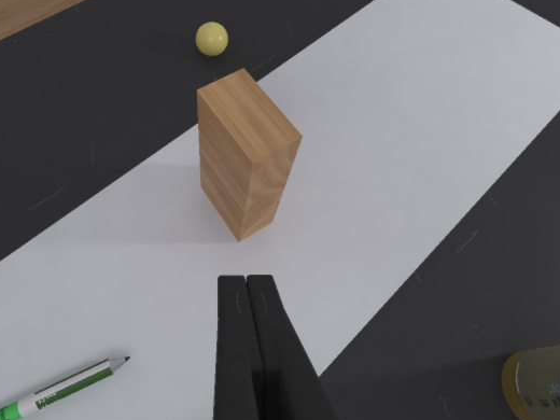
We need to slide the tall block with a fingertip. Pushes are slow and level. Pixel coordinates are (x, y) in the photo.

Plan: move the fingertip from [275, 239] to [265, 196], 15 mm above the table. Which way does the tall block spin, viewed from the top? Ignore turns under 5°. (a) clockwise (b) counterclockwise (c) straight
b

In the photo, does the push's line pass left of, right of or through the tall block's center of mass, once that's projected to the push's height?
Right of it

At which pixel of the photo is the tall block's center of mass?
[240, 166]

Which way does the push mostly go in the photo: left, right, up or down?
up
